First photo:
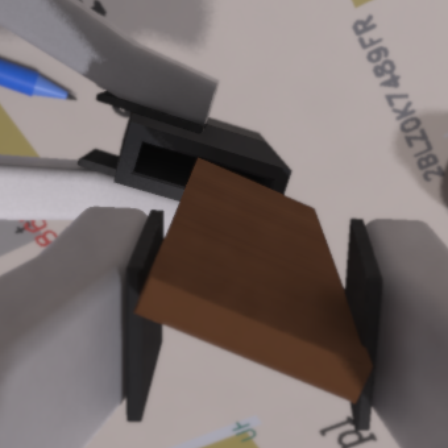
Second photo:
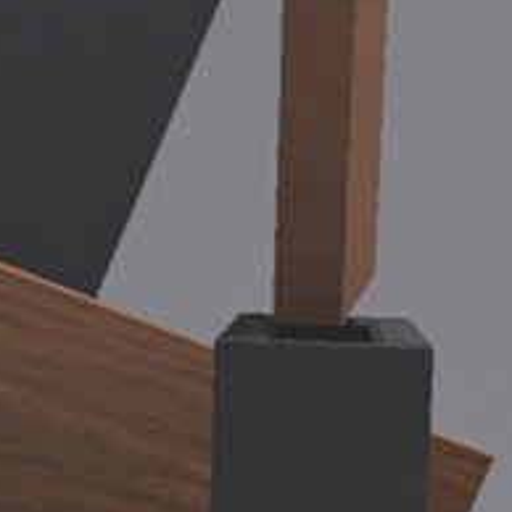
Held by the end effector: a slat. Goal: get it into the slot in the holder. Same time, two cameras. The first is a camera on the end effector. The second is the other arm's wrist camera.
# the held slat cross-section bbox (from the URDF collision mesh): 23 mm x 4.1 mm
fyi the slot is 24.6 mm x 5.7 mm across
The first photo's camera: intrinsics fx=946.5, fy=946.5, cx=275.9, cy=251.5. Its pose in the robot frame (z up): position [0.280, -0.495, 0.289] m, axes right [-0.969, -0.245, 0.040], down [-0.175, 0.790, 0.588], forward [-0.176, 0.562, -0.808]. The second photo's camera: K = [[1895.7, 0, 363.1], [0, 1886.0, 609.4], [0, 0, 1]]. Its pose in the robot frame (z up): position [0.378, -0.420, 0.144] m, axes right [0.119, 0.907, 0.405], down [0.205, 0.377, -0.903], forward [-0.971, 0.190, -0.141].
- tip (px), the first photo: (252, 193)
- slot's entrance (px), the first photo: (203, 176)
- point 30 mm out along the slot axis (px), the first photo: (214, 211)
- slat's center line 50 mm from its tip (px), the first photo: (253, 256)
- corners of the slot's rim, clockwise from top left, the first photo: (142, 141), (272, 181), (263, 210), (133, 171)
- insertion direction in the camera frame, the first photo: [-0.13, -0.25, 0.96]
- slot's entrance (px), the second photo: (324, 328)
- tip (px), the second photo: (328, 298)
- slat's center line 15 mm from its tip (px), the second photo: (337, 55)
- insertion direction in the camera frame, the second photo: [-0.04, 0.98, 0.20]
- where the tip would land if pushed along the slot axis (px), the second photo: (327, 320)
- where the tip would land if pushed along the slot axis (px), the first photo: (251, 191)

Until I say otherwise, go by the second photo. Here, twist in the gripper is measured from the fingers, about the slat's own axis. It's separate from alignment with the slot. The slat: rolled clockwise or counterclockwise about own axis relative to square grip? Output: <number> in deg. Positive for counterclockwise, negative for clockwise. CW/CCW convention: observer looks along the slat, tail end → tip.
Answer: -21

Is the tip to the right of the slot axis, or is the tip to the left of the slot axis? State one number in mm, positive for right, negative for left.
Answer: +0.1

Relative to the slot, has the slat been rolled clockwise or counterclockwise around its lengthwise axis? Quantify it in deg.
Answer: clockwise, 6 degrees

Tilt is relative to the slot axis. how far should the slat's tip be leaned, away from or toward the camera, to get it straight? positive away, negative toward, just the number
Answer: -6°

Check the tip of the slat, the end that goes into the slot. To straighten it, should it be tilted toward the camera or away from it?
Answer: Toward the camera

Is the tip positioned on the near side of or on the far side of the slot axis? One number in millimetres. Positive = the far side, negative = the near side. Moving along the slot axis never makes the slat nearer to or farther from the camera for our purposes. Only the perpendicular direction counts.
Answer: +9.2

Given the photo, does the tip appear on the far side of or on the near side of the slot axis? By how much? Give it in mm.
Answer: far side, 9.2 mm

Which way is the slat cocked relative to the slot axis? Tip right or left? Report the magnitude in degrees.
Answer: 0 degrees

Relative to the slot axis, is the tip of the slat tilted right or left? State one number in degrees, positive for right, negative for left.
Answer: 0
